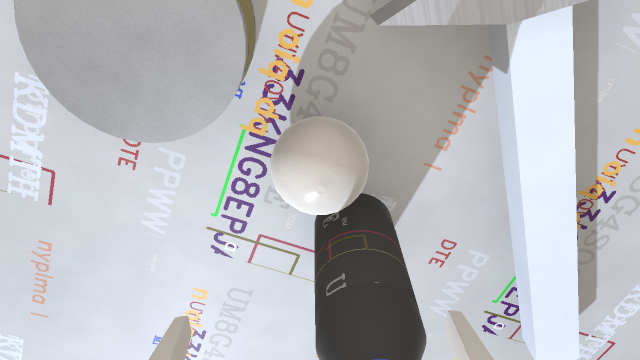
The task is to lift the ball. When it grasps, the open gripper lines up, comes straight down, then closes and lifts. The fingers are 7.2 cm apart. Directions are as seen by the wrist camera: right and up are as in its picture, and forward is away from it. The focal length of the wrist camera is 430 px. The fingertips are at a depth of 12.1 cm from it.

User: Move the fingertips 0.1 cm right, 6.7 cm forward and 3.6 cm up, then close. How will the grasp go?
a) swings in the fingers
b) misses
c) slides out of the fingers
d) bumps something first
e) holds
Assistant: c

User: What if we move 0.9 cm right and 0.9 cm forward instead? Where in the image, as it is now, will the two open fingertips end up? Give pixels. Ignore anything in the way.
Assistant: [230, 314] and [469, 309]
